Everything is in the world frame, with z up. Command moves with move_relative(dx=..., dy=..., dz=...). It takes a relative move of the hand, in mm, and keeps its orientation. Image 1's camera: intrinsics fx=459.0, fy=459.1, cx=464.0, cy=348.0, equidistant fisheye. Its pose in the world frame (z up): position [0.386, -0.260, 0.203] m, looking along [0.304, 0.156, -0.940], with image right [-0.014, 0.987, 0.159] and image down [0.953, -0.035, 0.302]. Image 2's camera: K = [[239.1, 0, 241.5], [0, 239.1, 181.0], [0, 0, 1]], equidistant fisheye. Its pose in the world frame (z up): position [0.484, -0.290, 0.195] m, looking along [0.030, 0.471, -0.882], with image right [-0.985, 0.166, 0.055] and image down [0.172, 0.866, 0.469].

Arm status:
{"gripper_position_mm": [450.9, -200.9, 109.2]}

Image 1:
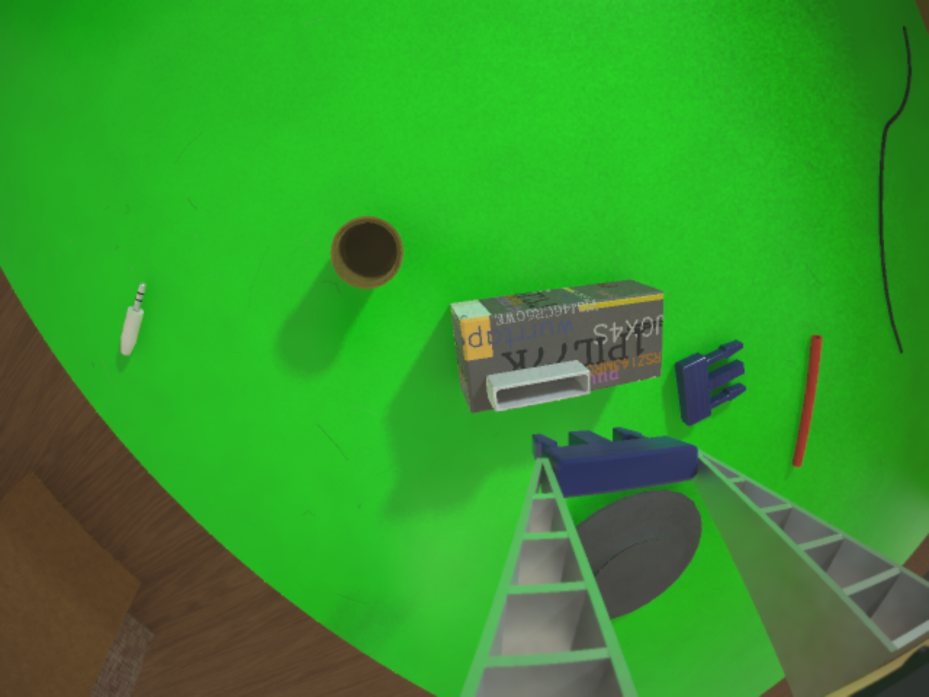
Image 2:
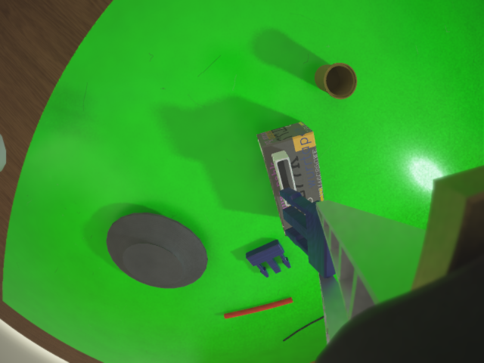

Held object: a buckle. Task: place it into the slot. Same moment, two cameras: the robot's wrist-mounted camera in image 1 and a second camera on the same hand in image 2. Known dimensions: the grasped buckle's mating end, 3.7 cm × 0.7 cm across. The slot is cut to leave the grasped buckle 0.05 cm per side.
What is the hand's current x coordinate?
450.9
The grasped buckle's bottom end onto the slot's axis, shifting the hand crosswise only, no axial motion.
move_relative(dx=-6.9, dy=-3.9, dz=0.0)
